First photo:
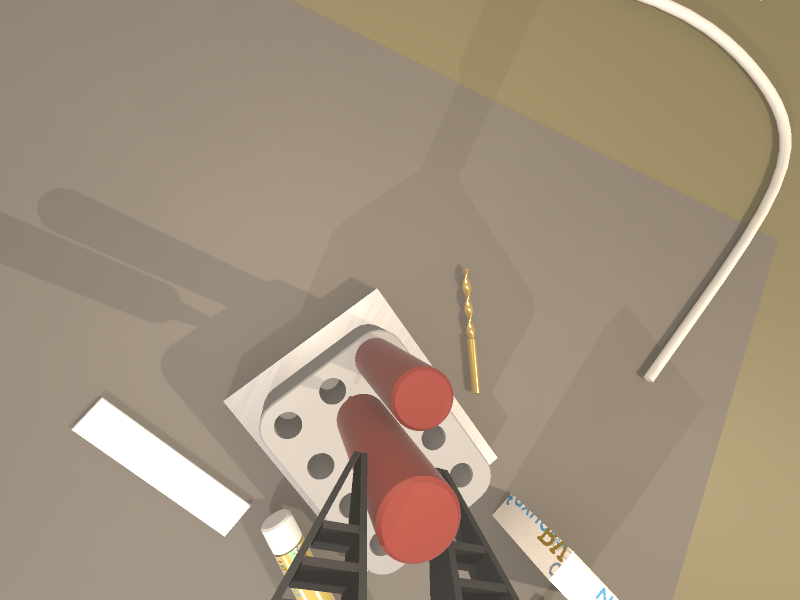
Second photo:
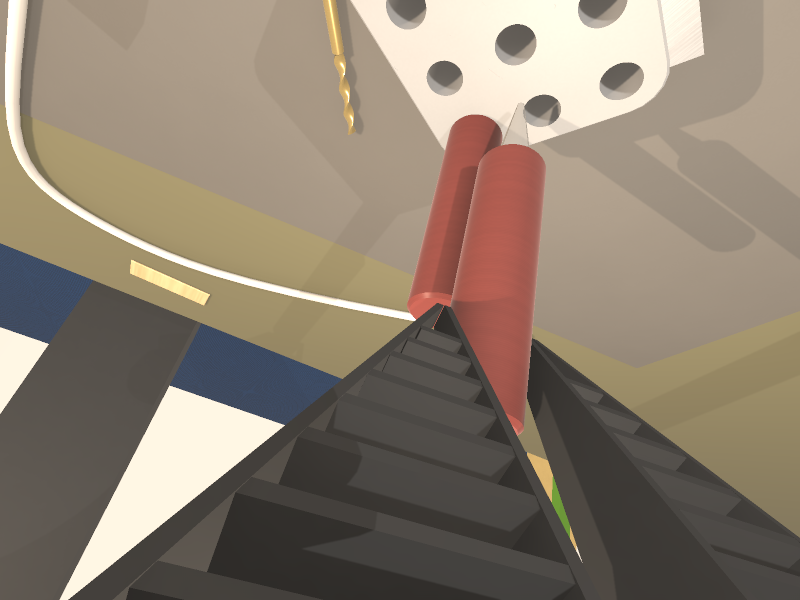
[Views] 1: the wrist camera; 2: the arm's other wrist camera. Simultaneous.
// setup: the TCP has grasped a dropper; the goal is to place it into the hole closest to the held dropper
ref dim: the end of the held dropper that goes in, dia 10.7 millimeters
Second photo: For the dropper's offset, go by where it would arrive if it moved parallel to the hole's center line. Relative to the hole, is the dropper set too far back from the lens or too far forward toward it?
Too far forward toward the lens, 4.1 mm.
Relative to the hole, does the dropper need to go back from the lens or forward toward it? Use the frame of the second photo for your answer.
Back from the lens, 4.1 mm.
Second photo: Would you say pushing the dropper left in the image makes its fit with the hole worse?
Yes
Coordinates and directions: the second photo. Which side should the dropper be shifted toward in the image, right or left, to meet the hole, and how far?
Right, 6.5 mm
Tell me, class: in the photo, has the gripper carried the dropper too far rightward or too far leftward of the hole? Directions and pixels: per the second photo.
It has carried it too far leftward.
